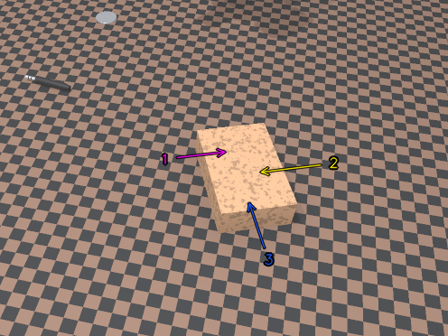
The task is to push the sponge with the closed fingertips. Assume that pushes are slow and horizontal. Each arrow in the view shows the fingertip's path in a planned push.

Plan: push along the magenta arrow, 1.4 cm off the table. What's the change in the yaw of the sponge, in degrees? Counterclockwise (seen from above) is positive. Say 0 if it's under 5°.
-24
